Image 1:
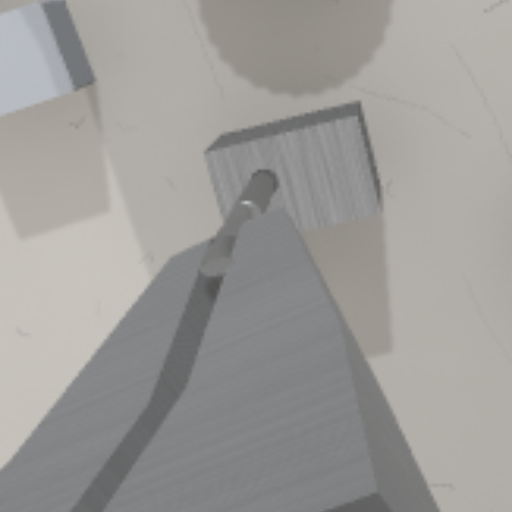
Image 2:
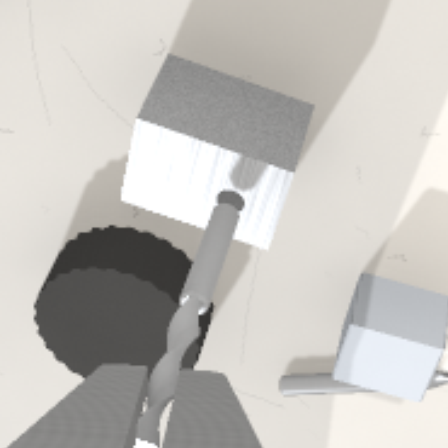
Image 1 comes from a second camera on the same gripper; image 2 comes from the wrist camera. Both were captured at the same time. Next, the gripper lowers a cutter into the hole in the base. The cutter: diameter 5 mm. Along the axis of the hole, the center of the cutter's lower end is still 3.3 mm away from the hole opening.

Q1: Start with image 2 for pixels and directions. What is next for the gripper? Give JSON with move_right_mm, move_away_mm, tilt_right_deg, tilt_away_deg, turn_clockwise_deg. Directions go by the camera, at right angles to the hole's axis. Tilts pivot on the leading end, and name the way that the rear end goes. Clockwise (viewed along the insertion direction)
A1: {"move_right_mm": 0.0, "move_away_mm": -0.1, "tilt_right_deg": 0, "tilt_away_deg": 0, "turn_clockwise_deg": 0}
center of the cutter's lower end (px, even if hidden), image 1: (262, 186)
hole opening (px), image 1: (264, 183)
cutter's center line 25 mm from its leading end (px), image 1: (245, 216)
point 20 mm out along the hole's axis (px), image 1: (251, 205)
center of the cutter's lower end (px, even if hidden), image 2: (226, 212)
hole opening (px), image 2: (230, 201)
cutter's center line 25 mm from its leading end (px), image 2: (193, 304)
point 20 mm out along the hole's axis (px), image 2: (205, 271)
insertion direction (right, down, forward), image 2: [0.17, -0.74, 0.65]
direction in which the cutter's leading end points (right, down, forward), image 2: [0.17, -0.74, 0.65]
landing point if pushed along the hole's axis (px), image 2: (230, 201)
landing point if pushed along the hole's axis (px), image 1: (264, 182)
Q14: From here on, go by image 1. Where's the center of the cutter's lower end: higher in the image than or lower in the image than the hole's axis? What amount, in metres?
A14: 0.0001 m higher
